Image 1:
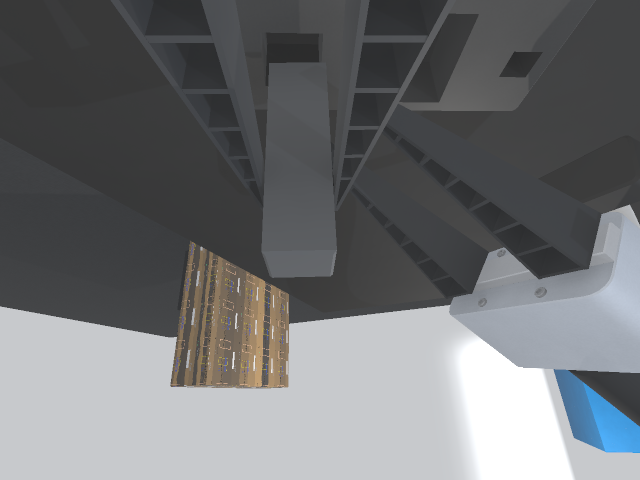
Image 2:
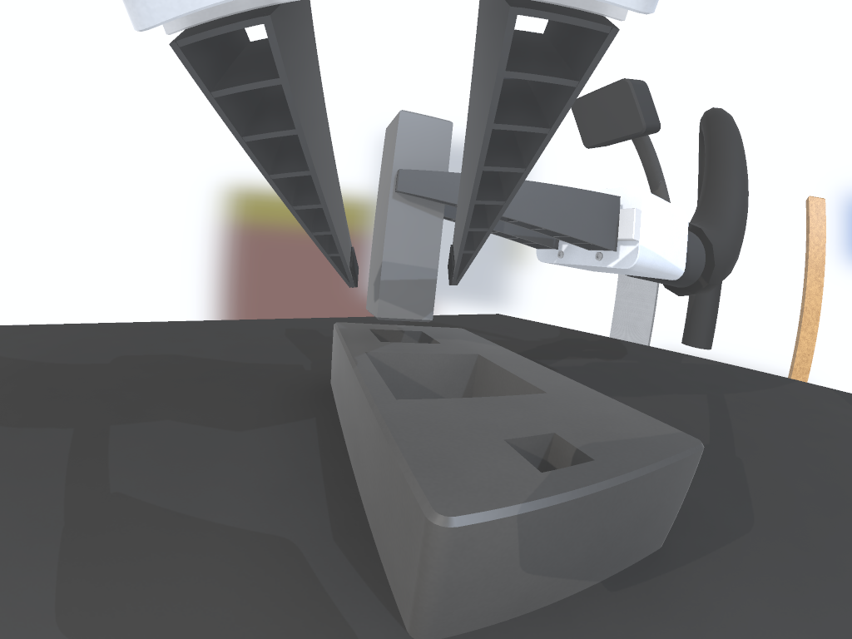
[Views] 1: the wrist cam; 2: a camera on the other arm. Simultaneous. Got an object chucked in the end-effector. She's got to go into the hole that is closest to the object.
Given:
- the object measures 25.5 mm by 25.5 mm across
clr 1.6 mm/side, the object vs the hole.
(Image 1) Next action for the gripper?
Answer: Move the object 3.1 mm to the left and 4.6 mm nearer to the camera. Then push it straight in.
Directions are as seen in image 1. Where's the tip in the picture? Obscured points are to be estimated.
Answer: (298, 84)
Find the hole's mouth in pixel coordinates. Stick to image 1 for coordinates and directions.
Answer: (292, 61)
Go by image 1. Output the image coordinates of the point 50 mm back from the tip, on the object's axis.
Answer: (299, 168)
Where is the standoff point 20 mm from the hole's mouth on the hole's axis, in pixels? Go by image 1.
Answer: (292, 91)
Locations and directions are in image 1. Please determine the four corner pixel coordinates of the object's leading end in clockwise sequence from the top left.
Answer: (272, 63), (323, 63), (321, 102), (276, 103)
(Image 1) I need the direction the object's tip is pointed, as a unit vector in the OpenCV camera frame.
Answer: [-0.03, -0.91, 0.42]
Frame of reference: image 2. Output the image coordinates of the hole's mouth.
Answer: (403, 336)
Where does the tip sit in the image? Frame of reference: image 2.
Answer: (397, 316)
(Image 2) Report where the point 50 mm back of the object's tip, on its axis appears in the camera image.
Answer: (408, 210)
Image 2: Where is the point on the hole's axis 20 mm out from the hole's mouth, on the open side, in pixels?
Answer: (407, 295)
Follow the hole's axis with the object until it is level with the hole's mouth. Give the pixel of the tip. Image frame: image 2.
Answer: (395, 337)
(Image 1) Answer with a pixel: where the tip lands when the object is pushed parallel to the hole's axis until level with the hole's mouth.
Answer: (298, 70)
